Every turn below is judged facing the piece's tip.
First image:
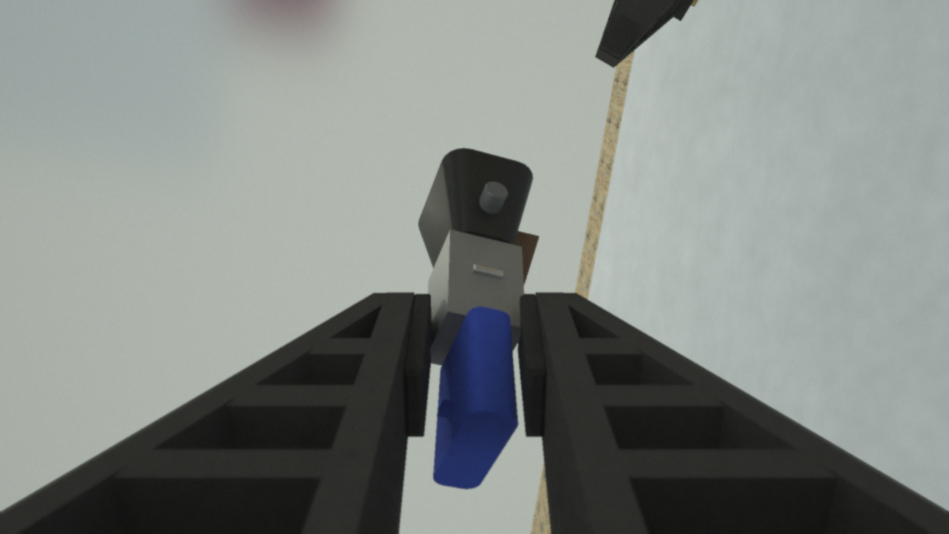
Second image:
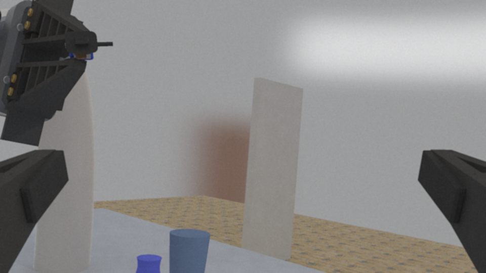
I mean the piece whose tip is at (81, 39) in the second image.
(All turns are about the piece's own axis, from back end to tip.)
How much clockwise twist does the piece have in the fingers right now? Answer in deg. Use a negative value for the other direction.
-18
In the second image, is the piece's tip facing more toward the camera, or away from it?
toward
